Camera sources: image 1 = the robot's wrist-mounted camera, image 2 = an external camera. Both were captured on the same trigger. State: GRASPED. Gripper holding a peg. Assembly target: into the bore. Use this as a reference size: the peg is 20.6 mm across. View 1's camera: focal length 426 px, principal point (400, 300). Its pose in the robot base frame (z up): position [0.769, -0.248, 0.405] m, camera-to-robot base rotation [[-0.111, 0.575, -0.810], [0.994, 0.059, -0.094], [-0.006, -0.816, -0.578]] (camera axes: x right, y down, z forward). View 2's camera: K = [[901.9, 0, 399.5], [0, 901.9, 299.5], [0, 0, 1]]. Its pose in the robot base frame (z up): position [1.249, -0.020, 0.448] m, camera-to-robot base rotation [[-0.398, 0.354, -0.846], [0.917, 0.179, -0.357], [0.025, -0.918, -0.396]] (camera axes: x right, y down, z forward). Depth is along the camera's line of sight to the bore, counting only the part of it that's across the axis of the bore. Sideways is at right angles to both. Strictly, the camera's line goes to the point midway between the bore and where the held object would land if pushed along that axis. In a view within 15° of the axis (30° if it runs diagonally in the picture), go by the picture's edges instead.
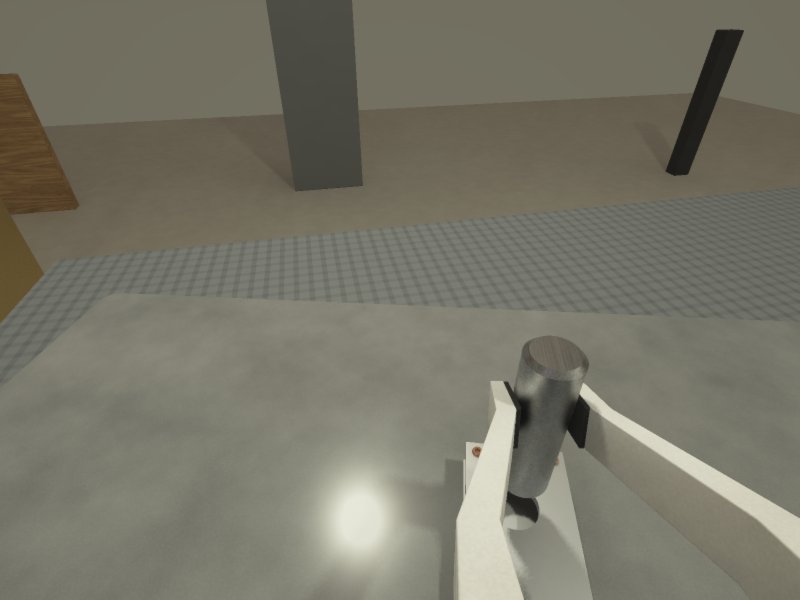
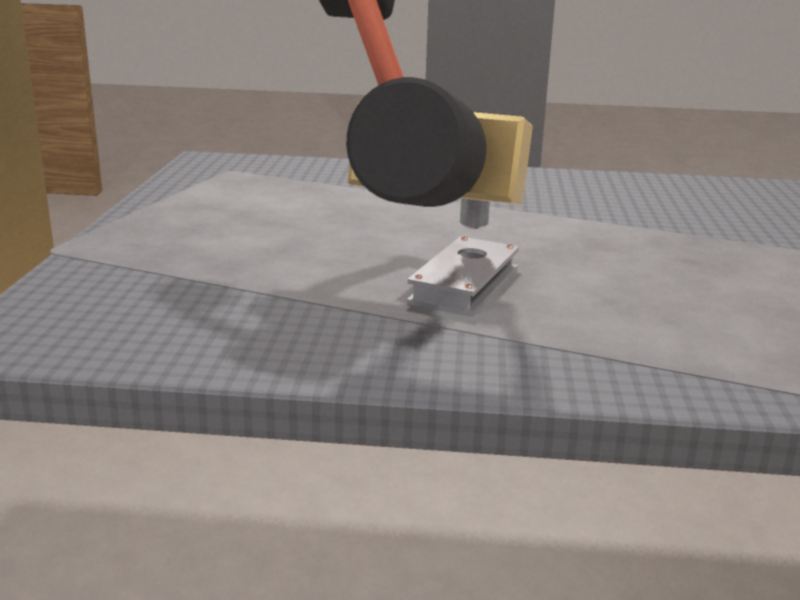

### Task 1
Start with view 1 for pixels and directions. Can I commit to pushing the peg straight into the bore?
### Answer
Yes. It's lined up and straight, so guide it straight in.

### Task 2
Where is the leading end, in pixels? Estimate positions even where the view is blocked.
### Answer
(521, 476)

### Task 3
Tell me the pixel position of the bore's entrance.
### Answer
(514, 504)

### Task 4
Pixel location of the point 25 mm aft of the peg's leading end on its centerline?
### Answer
(532, 438)

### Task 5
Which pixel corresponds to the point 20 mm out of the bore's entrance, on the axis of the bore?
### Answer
(521, 478)

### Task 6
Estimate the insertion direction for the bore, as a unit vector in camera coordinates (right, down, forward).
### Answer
[0.01, 0.82, 0.58]

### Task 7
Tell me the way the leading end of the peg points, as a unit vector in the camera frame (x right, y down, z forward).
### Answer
[0.01, 0.81, 0.58]

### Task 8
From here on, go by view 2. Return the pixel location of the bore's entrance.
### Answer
(472, 253)

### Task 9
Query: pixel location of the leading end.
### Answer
(473, 225)

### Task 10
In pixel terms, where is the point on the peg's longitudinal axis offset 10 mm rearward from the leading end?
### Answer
(474, 211)

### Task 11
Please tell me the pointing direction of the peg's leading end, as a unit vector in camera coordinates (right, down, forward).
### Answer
[-0.02, 0.92, 0.40]

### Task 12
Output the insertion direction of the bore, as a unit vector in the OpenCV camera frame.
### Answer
[-0.02, 0.92, 0.40]

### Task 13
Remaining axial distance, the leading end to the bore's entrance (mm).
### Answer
21.4 mm

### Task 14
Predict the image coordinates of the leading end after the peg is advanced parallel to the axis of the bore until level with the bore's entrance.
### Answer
(472, 253)

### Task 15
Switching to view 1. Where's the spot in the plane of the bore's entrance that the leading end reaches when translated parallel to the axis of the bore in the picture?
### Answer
(514, 504)
